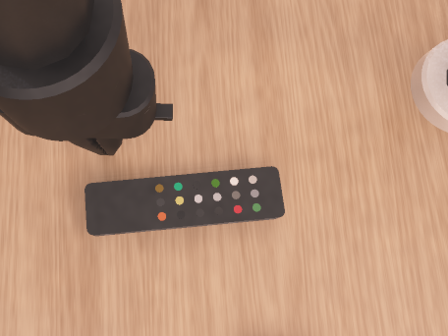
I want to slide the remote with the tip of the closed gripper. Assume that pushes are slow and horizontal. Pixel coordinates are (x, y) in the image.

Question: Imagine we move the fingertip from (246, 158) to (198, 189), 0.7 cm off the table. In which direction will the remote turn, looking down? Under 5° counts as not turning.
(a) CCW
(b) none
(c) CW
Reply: c
